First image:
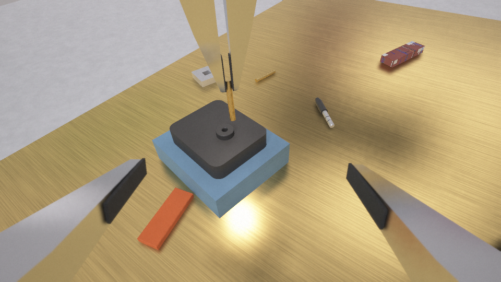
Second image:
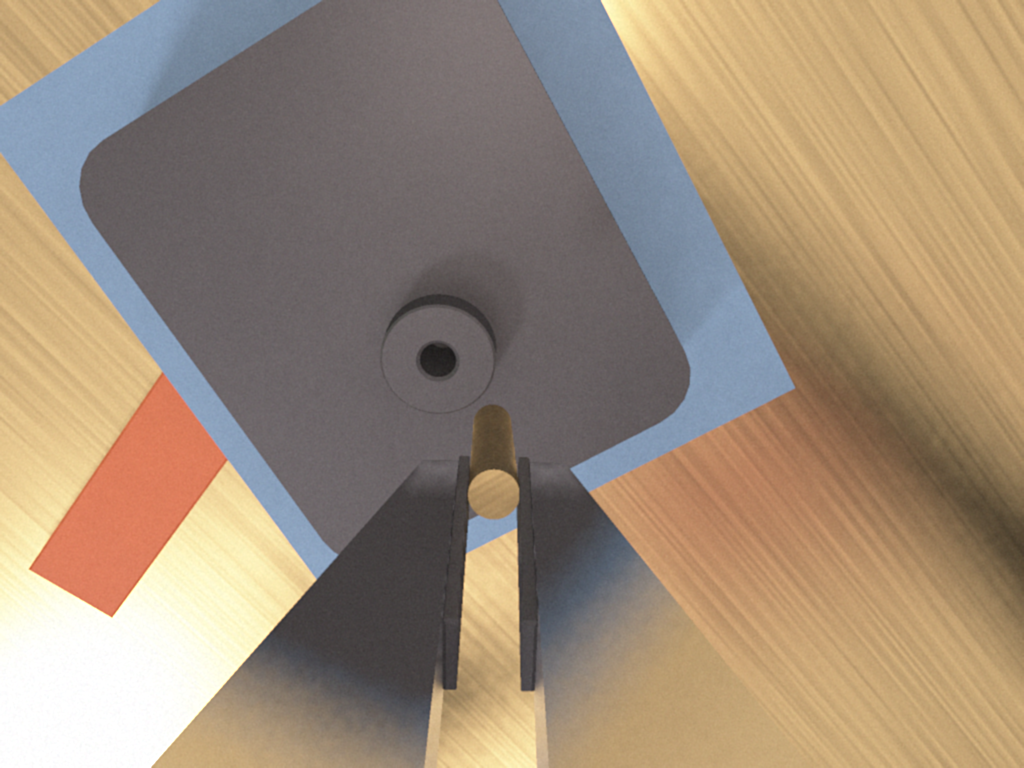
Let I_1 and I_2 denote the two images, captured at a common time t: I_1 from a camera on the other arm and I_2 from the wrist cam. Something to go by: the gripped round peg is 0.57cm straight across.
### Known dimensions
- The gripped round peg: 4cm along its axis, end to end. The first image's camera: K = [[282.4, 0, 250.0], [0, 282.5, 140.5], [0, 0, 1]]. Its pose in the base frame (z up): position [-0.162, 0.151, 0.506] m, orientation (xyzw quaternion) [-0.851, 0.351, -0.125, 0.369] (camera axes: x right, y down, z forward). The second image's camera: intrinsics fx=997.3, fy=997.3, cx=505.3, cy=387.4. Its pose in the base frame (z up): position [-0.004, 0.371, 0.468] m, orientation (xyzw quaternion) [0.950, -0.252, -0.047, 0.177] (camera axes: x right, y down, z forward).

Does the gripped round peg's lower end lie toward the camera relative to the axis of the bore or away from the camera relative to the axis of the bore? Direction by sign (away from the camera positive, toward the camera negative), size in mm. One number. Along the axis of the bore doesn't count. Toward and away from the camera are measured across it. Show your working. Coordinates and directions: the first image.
The first image: leading end at [232, 119], bore at [224, 129]
The second image: leading end at [492, 422], bore at [437, 361]
Let g be the gap along the axis, d the offset away from the first image's camera, and s the offset to the right in the first image
s ≈ 9.4 mm
In the first image it looks 8.4 mm out along the axis: 0.75 g + 0.66 d - 0.01 s = 8.4
In the second image it looks 7.5 mm out along the axis: 0.34 g - 0.94 d - 0.09 s = 7.5
Solving: g = 14.5 mm, d = -3.6 mm
=> -3.6
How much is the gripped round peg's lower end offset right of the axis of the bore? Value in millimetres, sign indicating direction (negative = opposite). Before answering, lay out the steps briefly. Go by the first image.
Leading end at [232, 119], bore at [224, 129]
Gap along the axis ≈ 14.6 mm
Pushed straight in, it lands at [234, 130]
Its miss has a component of 9.3 px right
Scale that way ≈ 0.99 px/mm
Offset = 9.3 / 0.99 = 9.4 mm
=> 9.4
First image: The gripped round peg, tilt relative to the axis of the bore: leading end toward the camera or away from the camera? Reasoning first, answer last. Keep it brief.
If it were straight, the gripped round peg would be seen about 51° from end-on
It's seen about 62° from end-on
Its tail end leans 62 - 51 = 11° away from the camera, so its leading end points toward the camera
=> toward
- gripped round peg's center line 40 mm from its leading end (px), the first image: [227, 80]
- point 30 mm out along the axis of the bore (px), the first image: [221, 105]
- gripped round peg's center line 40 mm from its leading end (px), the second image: [493, 494]
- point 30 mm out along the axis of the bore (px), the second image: [423, 436]
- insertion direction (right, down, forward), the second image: [0.00, -0.36, 0.93]
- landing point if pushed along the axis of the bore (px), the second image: [493, 387]
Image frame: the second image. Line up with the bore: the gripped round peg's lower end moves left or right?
left
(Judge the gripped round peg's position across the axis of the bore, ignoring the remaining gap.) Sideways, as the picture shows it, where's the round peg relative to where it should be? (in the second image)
Too far right
